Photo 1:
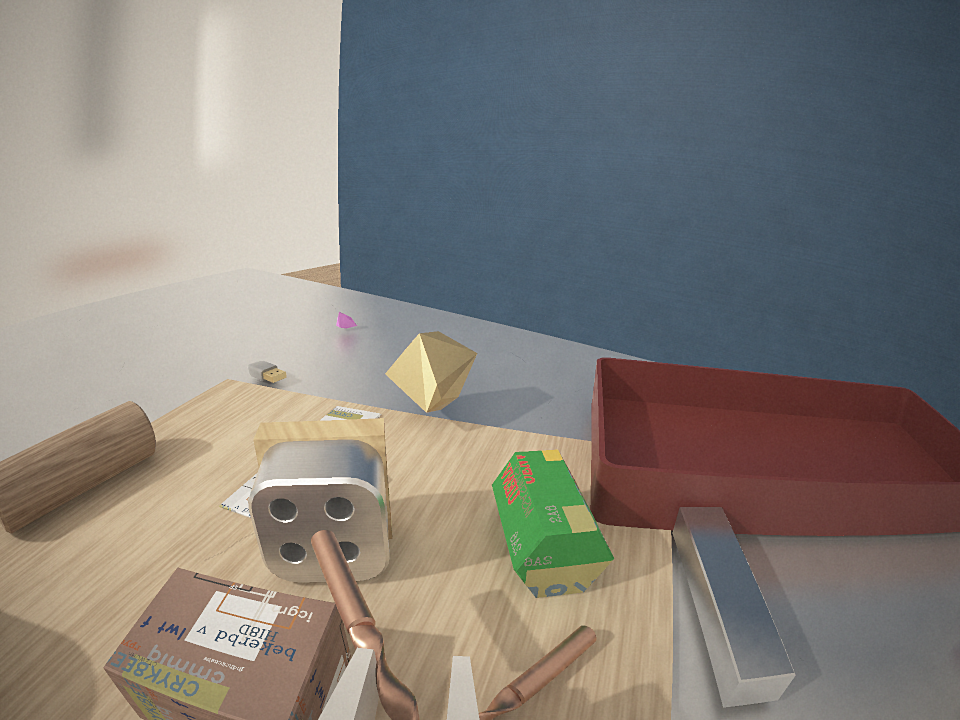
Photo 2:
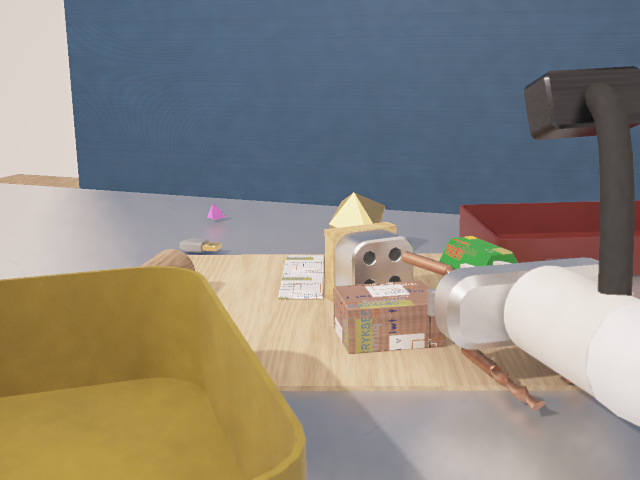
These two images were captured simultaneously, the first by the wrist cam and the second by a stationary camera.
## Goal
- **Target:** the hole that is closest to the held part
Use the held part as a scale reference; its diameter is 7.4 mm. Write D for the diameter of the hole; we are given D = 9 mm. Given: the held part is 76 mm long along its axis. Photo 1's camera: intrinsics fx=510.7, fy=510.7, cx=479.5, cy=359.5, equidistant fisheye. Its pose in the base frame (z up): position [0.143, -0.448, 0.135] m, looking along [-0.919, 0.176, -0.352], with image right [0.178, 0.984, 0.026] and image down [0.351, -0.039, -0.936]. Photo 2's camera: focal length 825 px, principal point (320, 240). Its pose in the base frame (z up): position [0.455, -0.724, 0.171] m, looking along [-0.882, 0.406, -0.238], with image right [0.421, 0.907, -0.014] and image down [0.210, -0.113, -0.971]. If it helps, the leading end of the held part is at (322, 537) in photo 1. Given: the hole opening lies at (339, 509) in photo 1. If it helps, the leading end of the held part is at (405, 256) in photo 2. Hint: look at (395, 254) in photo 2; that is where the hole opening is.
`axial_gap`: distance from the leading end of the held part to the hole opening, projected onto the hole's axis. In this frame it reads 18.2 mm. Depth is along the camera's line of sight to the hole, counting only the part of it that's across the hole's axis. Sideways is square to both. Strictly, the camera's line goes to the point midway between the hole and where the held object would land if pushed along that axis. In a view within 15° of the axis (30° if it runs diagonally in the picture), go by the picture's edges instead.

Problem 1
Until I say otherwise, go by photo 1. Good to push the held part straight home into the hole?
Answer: Not yet. Tilt the held part's rear end 20 deg left, pivoting on its leading end. Shift the held part 4.2 mm right and 2.7 mm away from the camera. Then slide it straight in.
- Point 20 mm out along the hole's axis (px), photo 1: (335, 550)
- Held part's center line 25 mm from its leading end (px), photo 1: (349, 601)
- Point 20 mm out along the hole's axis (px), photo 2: (411, 261)
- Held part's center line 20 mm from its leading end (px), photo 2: (430, 265)
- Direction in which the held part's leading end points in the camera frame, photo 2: [-0.70, -0.24, 0.67]
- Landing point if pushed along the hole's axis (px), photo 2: (390, 249)
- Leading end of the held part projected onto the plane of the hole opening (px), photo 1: (326, 500)

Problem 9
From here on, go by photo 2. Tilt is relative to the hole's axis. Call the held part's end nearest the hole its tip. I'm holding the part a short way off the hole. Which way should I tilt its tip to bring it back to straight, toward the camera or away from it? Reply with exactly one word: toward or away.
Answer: away

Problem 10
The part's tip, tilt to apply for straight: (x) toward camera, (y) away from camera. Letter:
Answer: y
